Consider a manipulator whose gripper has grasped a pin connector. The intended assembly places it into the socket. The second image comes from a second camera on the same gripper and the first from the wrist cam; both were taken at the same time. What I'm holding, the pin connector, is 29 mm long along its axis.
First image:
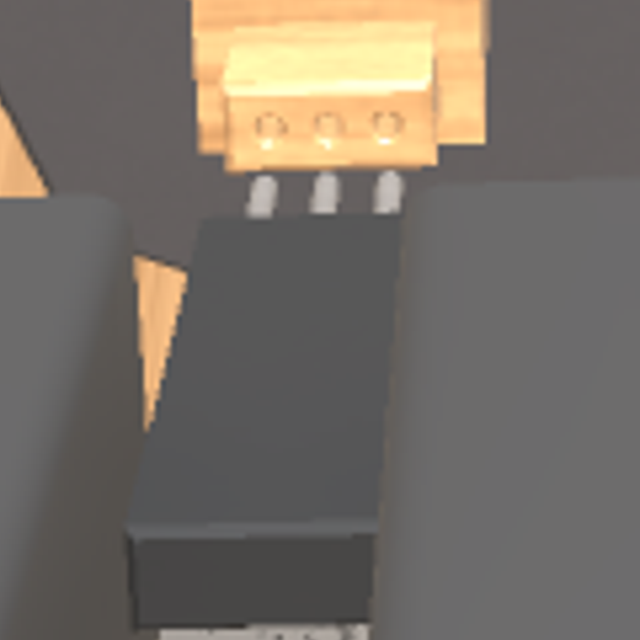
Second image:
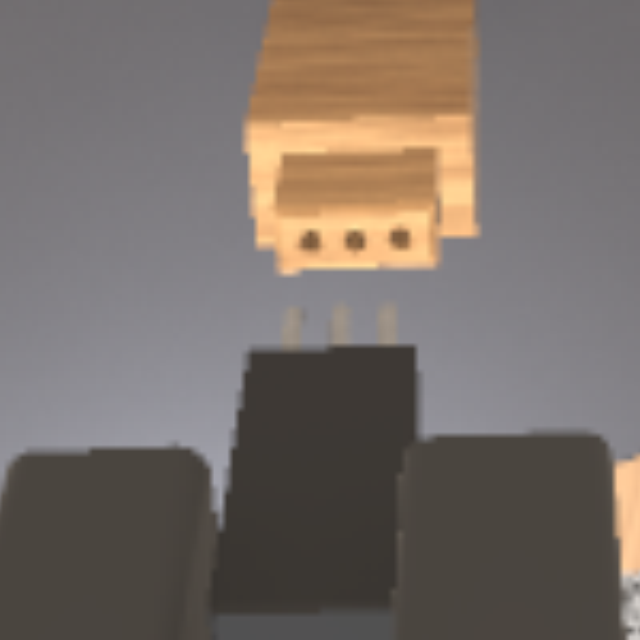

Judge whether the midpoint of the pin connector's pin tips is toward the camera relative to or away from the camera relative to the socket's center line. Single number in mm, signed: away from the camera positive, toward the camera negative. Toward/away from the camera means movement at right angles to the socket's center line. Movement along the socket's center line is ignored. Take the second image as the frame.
+0.7
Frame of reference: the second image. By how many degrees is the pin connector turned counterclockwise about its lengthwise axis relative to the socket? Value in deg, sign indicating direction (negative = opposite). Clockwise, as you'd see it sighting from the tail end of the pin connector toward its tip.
0
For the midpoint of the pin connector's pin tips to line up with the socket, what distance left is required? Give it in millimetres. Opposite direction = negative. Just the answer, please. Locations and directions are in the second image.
-0.4
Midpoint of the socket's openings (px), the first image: x=328, y=129
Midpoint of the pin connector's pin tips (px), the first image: x=327, y=184
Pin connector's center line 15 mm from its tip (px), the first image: x=300, y=363
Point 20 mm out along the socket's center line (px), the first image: x=292, y=352
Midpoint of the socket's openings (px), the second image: x=355, y=240
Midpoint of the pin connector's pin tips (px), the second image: x=341, y=312
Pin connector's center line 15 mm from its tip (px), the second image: x=324, y=467
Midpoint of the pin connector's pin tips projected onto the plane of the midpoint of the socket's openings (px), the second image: x=348, y=249
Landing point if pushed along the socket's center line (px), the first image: x=337, y=115
